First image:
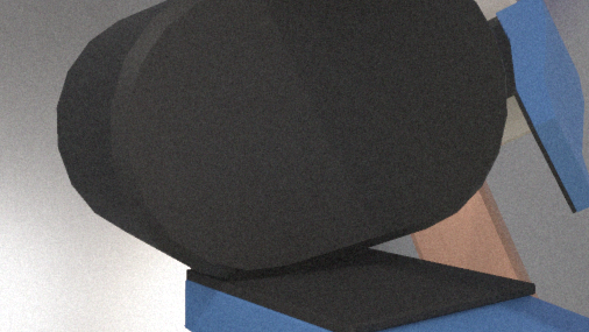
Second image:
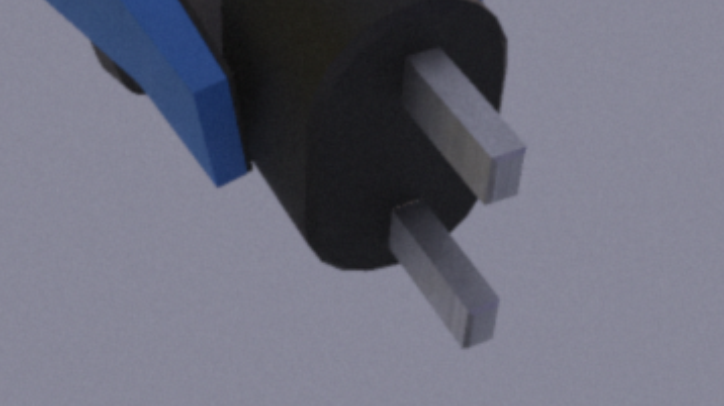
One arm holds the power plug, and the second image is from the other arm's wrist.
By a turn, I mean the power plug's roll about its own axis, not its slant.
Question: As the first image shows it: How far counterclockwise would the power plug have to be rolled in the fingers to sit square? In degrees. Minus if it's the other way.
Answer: -11

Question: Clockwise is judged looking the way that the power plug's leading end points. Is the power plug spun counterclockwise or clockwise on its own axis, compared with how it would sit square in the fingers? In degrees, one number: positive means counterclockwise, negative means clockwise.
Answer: 11

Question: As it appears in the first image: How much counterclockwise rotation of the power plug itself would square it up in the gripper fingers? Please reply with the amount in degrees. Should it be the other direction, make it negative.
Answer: -11

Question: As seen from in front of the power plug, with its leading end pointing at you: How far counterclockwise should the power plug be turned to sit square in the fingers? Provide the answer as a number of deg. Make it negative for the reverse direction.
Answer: 11

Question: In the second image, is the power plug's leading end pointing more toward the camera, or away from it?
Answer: Toward
